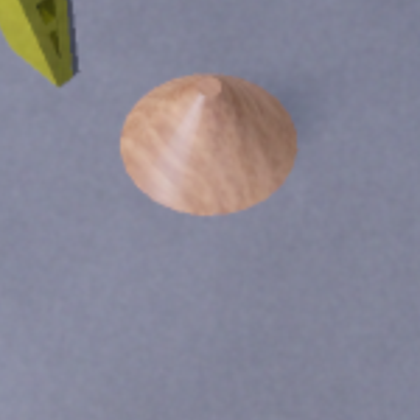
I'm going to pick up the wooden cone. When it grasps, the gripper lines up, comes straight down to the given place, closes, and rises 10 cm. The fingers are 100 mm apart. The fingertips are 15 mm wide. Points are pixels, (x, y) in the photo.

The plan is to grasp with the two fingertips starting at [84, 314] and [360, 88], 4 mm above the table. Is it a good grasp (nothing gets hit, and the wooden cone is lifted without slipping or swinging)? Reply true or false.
false
